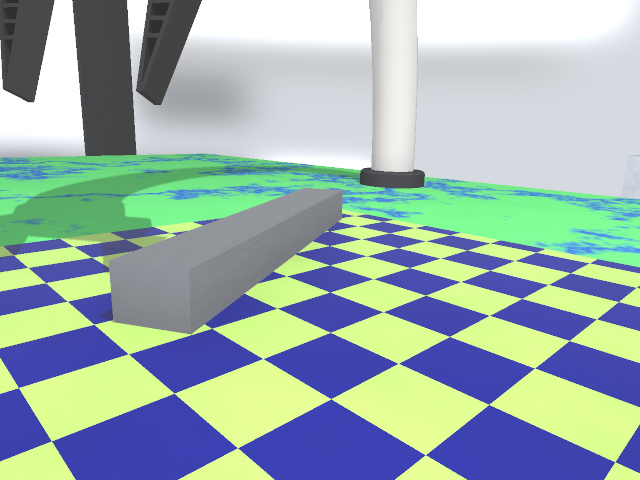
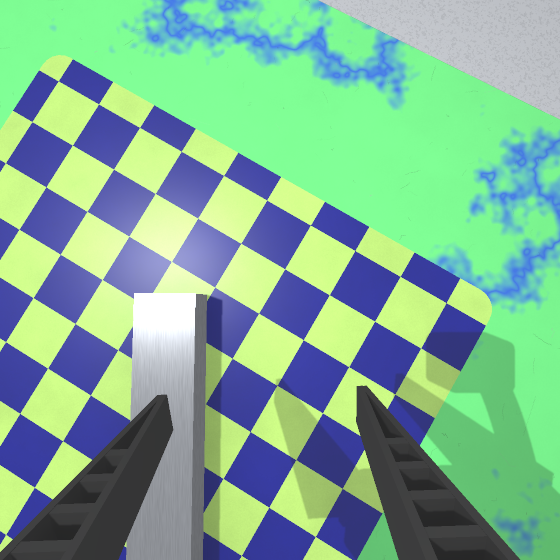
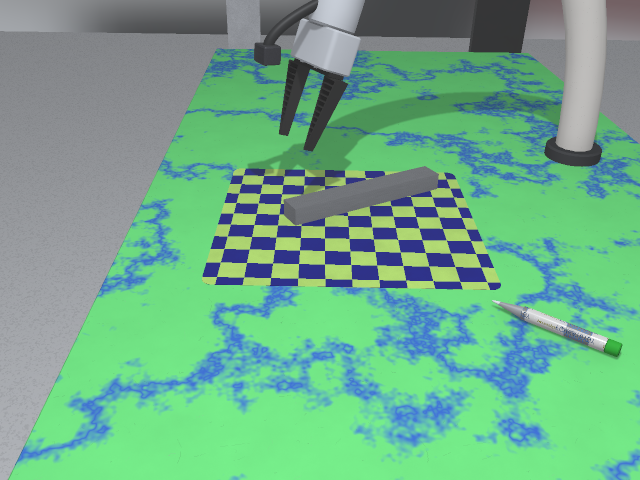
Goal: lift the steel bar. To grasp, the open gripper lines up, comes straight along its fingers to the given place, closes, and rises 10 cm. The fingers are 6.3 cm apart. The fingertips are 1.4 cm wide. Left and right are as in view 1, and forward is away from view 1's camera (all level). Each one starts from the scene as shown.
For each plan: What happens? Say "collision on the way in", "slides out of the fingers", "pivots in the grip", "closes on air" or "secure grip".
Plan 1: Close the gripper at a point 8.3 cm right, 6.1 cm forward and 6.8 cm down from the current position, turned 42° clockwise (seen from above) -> collision on the way in
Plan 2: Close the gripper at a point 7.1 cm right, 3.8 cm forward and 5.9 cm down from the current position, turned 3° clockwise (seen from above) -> slides out of the fingers
